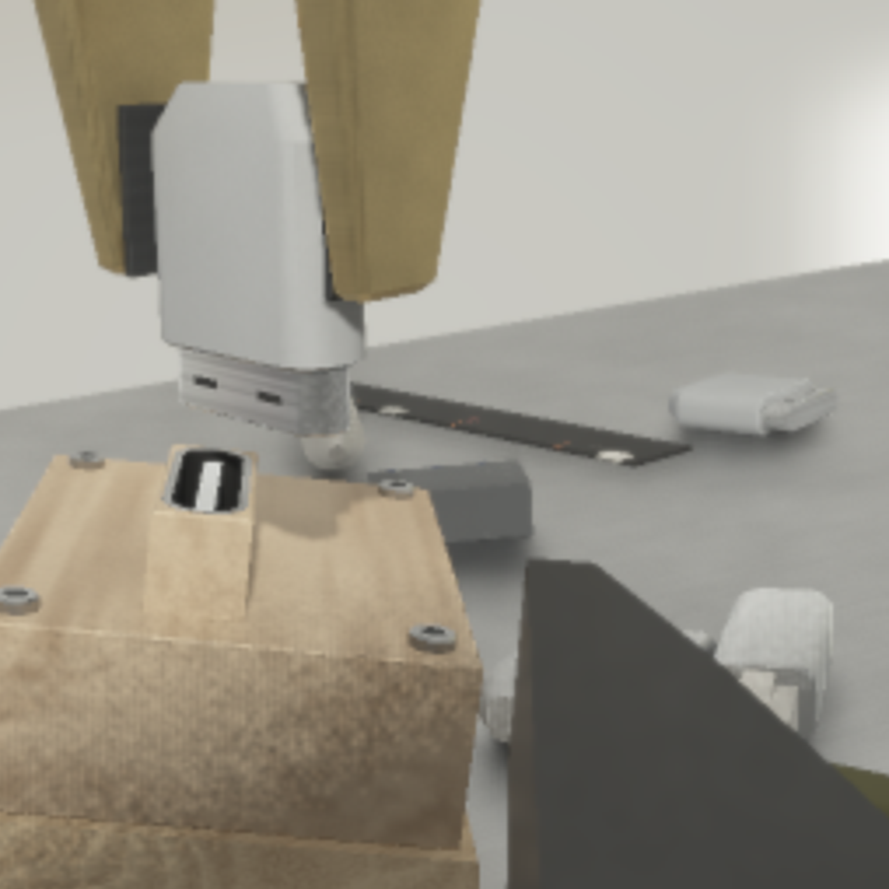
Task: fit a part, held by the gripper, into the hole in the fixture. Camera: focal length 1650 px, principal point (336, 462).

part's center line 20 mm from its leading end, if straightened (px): (277, 253)
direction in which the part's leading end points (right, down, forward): [0.02, 0.97, 0.25]
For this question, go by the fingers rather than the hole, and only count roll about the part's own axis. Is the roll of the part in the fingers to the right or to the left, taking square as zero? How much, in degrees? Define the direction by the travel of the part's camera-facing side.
9 deg left
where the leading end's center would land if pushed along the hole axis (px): (255, 483)
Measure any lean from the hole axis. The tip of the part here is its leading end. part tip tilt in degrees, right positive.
7
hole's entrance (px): (209, 478)
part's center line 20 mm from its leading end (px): (256, 252)
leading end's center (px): (261, 415)
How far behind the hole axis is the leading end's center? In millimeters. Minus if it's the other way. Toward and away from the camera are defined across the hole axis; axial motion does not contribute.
-0.5
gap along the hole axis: 8.7 mm
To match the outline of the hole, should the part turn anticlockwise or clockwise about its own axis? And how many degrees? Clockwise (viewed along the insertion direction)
38 deg clockwise
